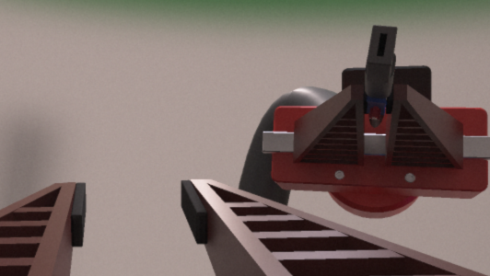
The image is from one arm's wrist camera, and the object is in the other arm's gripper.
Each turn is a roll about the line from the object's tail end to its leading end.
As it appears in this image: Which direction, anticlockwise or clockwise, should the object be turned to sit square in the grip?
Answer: anticlockwise
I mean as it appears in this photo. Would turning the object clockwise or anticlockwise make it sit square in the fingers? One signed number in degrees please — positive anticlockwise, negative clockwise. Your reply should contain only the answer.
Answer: +8
